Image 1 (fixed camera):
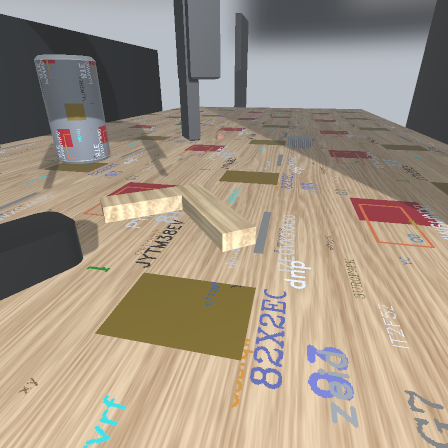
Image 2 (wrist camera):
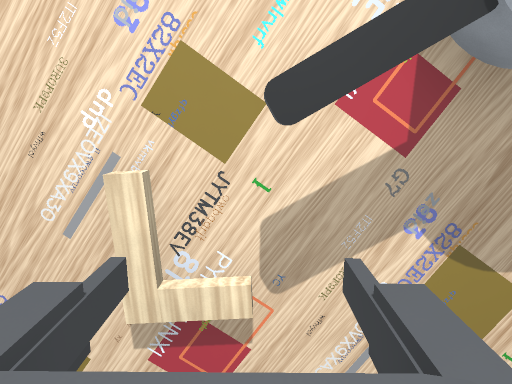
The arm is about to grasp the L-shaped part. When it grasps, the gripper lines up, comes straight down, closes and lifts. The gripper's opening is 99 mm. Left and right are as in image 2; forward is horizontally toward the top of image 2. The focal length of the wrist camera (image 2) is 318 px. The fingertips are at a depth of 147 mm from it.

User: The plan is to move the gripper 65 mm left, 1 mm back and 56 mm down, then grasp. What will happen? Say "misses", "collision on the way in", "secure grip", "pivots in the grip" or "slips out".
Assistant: secure grip

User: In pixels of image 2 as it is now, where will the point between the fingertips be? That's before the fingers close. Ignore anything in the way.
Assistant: (139, 235)

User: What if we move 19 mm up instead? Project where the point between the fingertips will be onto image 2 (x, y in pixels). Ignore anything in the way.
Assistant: (232, 295)

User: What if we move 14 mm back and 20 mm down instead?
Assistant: (238, 281)

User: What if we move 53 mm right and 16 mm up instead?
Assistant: (361, 291)

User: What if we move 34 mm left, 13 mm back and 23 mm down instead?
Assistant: (175, 276)

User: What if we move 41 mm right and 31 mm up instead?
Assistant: (341, 312)

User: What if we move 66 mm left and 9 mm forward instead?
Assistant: (91, 254)

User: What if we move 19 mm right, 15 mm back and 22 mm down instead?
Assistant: (274, 281)

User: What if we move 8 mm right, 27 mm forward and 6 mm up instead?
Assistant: (253, 222)
